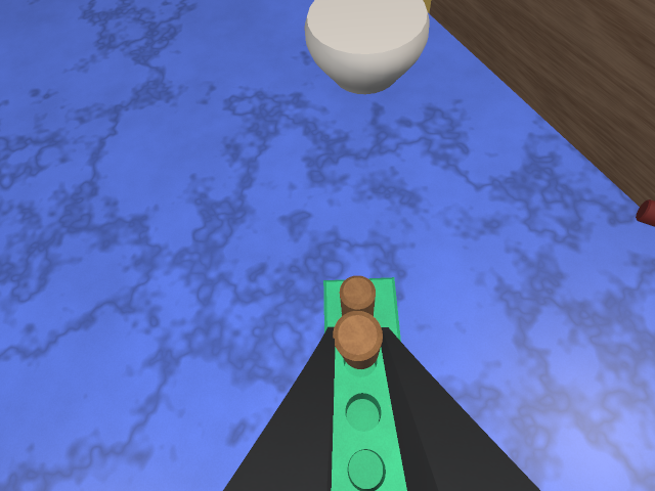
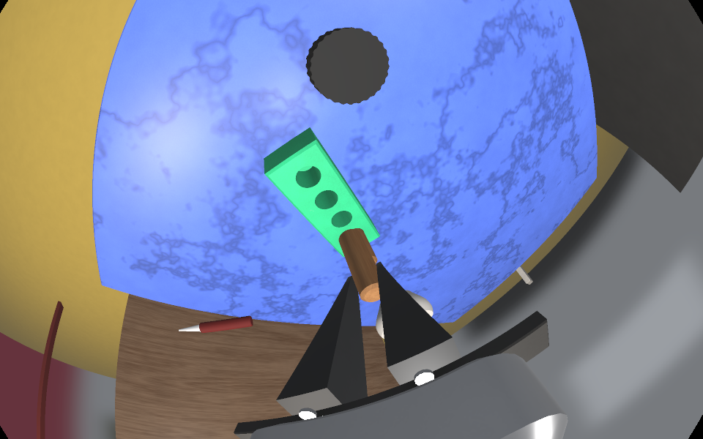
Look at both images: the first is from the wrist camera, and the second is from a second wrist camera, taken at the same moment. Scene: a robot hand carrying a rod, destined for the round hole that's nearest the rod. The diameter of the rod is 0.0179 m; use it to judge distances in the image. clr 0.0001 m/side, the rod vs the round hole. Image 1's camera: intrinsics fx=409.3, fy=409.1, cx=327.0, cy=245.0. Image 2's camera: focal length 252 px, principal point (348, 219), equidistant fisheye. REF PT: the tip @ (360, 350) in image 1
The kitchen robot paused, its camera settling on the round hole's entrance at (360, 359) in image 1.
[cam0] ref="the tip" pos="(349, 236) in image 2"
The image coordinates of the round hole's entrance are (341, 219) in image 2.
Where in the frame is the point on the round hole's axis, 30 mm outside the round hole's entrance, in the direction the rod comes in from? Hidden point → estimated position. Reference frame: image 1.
(360, 346)
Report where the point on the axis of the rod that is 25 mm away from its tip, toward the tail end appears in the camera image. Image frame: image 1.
(359, 345)
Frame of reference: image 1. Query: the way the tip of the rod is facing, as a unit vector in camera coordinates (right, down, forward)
[0.09, 0.34, 0.94]
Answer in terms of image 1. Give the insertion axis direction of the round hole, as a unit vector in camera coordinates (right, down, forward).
[0.07, 0.46, 0.88]
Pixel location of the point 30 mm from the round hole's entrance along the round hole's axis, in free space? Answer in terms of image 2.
(352, 245)
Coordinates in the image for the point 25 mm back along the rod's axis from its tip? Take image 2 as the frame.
(358, 258)
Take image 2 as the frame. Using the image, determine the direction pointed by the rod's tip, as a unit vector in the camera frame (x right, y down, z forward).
[-0.26, -0.55, 0.79]
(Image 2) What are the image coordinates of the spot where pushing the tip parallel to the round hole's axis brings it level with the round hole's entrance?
(341, 219)
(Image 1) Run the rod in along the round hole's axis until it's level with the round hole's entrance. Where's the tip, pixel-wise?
(360, 359)
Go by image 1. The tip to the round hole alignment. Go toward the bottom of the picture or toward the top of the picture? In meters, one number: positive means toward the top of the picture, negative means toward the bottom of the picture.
0.000
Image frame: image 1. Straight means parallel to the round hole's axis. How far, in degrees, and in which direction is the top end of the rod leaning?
1.6° to the left
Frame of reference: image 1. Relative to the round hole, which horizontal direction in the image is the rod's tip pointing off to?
Right
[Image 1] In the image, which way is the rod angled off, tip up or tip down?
Tip up
